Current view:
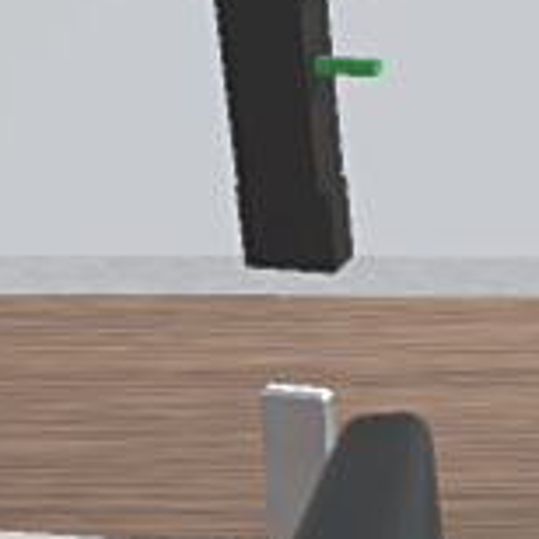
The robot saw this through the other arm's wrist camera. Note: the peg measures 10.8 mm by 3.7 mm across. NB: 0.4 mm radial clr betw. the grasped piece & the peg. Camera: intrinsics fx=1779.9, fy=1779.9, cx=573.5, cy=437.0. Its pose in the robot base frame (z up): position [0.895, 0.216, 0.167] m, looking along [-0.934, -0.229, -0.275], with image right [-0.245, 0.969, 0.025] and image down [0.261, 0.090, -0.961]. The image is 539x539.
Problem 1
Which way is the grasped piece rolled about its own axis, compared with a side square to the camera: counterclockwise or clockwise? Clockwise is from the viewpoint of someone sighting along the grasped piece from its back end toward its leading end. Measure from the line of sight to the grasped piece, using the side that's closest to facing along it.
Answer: clockwise
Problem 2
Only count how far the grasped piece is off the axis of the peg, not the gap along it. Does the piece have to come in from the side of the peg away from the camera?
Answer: Yes
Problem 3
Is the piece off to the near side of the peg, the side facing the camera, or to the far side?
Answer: far
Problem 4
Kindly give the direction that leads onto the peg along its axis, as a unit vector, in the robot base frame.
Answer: [-0.09, 0.00, -1.00]
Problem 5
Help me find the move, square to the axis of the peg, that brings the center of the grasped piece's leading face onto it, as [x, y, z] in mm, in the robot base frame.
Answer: [4.3, 0.0, -0.4]
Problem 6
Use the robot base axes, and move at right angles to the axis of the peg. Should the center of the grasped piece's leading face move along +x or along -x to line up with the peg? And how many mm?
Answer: 4.3 mm +x
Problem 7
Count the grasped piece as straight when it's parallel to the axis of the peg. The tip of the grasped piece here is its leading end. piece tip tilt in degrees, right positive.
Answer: 3
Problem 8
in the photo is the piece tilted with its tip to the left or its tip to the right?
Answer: right
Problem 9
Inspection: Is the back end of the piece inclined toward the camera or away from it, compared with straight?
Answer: The back end is inclined 7° toward the camera.
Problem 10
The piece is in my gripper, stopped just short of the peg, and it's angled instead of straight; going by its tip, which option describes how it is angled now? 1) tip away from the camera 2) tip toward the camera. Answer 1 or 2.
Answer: 1
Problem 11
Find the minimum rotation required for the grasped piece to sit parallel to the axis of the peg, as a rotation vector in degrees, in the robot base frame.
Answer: [0, -8, 0]
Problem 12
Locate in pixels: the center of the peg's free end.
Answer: (295, 388)
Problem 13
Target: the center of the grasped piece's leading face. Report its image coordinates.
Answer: (299, 262)
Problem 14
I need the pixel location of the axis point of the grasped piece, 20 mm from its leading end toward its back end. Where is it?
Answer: (286, 137)
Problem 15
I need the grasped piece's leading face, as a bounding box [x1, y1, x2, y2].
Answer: [243, 248, 355, 275]
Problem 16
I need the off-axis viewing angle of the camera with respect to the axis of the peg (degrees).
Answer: 71
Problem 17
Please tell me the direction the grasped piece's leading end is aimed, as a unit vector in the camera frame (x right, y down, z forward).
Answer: [0.03, 0.88, 0.47]
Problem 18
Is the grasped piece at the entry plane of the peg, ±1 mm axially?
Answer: no
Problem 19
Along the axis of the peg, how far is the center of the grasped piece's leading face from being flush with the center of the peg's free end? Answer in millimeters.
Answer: 19.1 mm
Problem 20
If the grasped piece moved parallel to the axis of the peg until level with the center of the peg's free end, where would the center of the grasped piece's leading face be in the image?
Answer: (306, 379)
